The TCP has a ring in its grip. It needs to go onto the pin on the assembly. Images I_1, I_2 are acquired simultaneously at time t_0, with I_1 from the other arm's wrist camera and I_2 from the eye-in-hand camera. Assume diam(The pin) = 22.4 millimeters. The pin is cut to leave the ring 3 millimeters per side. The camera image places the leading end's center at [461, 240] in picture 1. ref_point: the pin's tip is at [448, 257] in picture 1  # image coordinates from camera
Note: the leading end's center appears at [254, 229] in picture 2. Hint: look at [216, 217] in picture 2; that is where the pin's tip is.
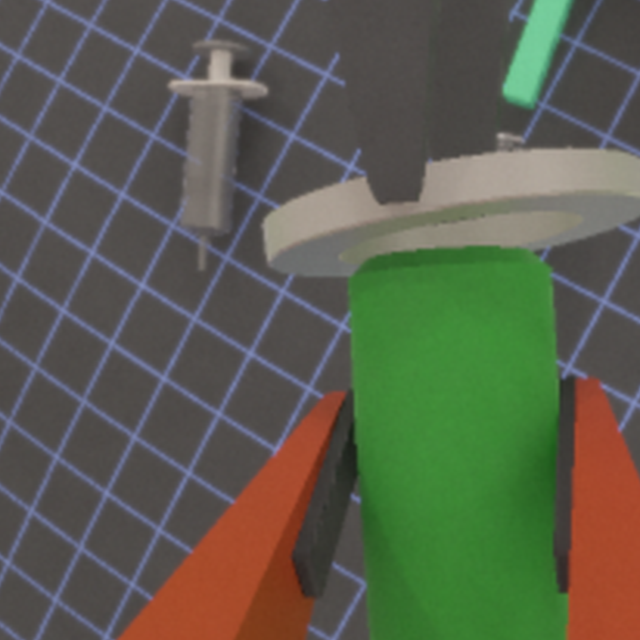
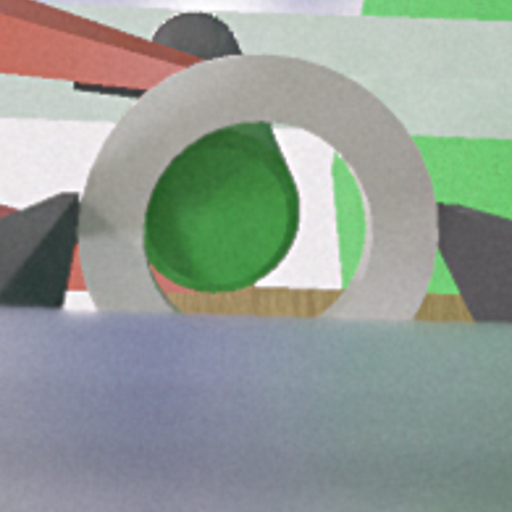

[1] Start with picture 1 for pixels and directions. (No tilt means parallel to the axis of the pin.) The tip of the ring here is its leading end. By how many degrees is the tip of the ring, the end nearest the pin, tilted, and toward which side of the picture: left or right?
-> 6° to the right

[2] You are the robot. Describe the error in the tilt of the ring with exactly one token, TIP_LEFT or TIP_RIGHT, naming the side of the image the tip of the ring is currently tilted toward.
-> TIP_RIGHT

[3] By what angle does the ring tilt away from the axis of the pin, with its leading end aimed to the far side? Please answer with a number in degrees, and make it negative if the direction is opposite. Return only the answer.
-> -1

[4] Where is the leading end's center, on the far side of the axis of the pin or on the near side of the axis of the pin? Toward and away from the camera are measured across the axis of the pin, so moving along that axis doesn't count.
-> far side

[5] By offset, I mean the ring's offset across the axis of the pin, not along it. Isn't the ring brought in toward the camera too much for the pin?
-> No

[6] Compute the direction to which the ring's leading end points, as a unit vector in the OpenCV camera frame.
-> [0.16, 0.97, -0.19]

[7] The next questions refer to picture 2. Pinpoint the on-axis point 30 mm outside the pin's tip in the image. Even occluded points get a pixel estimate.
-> [227, 294]

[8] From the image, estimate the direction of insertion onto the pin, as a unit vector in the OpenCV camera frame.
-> [0.03, -0.27, 0.96]

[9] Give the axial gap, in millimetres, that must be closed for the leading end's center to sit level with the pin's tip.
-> 2.4 mm

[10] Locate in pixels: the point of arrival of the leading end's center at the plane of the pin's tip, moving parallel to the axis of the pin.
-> [253, 223]

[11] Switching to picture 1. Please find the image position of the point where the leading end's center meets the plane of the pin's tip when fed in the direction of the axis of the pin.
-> [462, 261]
